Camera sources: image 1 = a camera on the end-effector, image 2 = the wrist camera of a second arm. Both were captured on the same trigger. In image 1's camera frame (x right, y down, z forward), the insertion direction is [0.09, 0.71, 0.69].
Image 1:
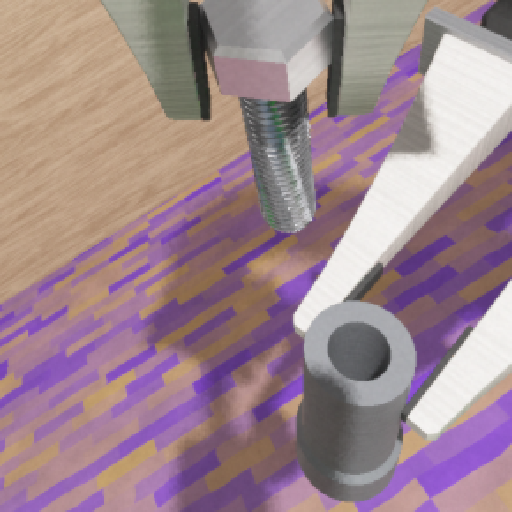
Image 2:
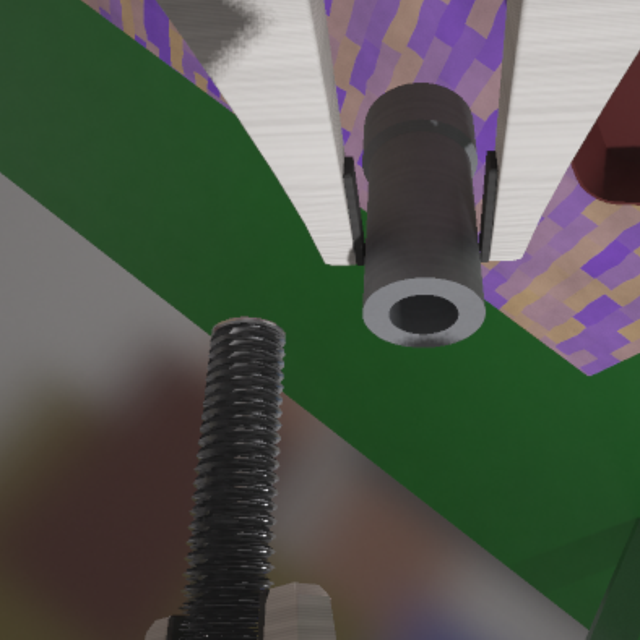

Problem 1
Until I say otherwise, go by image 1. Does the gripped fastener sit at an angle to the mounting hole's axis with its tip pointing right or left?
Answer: right
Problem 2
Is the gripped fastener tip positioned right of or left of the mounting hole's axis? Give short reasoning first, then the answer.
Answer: Tip at (288, 209), mounting hole at (359, 350)
Gap along the axis ≈ 10.3 mm
Pushed straight in, it lands at (288, 236)
Its miss has a component of 76.5 px left
Scale that way ≈ 4.82 px/mm
Offset = 76.5 / 4.82 = 15.9 mm
Answer: left
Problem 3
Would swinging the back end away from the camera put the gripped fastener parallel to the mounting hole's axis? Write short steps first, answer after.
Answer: If it were straight, the gripped fastener would be seen about 36° from end-on
It's seen about 29° from end-on
Its back end leans 36 - 29 = 7° toward the camera, so its tip points away from the camera
Answer: yes
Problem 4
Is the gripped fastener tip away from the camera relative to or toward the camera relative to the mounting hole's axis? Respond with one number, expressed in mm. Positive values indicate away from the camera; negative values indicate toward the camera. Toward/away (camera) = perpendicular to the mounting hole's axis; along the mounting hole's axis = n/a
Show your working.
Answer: Image 1: tip at (288, 209), mounting hole at (359, 350)
Image 2: tip at (248, 332), mounting hole at (423, 315)
Let g be the gap along the axis, d the offset away from image 1's camera, and s the offset to the right in image 1
s ≈ -15.9 mm
In image 1 it looks 25.3 mm out along the axis: 0.44 g + 0.89 d + 0.1 s = 25.3
In image 2 it looks 2.2 mm out along the axis: 0.82 g - 0.46 d - 0.34 s = 2.2
Solving: g = 10.2 mm, d = 25.2 mm
Answer: 25.2
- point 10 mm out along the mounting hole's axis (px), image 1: (362, 326)
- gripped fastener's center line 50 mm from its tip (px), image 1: (268, 59)
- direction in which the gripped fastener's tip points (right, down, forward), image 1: [0.16, 0.61, 0.77]
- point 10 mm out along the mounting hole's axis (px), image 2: (424, 364)
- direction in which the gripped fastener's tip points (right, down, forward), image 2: [-0.01, -0.84, 0.54]
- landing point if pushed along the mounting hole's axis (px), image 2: (257, 281)
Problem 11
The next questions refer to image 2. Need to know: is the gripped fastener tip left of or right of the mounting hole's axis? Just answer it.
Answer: left
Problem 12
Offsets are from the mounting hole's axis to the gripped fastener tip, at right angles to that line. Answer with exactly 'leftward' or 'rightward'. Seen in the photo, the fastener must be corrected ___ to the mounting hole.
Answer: rightward
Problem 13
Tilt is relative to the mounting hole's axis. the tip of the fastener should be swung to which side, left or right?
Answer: right
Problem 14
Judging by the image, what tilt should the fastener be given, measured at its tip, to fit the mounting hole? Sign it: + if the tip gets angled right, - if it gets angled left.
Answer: 3°
